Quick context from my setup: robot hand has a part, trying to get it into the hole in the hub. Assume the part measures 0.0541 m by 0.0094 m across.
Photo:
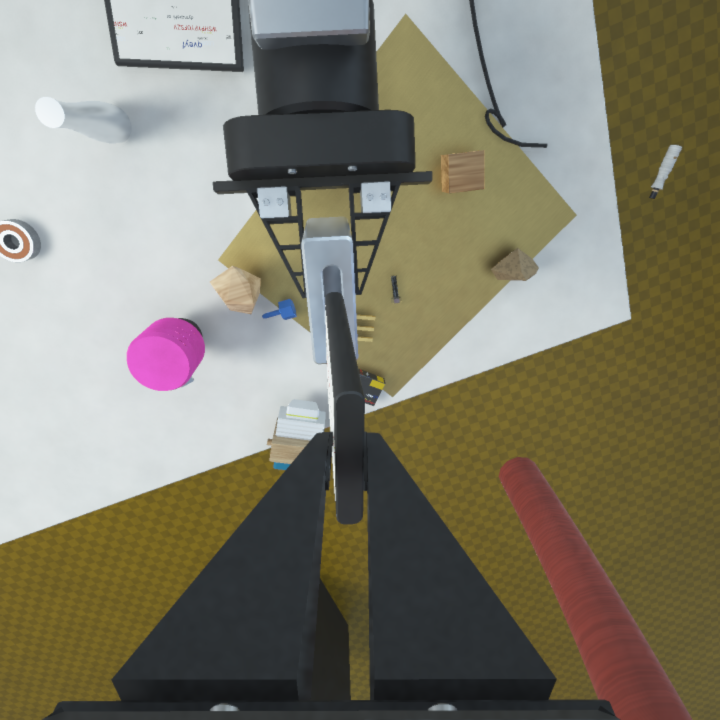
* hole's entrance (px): [334, 313]
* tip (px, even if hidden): [335, 341]
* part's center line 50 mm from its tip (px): [340, 387]
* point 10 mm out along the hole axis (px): [334, 319]
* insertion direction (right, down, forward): [-0.07, -0.47, 0.88]
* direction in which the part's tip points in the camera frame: [-0.11, -0.44, 0.89]
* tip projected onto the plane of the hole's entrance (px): [334, 320]
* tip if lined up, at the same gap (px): [335, 333]
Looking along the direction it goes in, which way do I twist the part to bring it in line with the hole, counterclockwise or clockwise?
Twist it 3° counterclockwise.
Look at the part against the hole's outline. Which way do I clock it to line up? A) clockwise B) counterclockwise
B
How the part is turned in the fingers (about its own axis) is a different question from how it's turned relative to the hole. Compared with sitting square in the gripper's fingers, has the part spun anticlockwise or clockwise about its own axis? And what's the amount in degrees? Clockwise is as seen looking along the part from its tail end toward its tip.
0 deg
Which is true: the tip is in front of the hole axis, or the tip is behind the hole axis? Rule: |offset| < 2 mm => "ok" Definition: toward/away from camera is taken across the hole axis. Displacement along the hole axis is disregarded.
behind
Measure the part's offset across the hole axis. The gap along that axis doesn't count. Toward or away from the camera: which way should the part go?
Toward the camera
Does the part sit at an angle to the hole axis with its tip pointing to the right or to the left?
left
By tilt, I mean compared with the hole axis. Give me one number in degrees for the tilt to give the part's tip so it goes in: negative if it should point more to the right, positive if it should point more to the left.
-2°
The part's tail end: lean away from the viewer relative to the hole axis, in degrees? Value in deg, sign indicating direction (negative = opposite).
-2
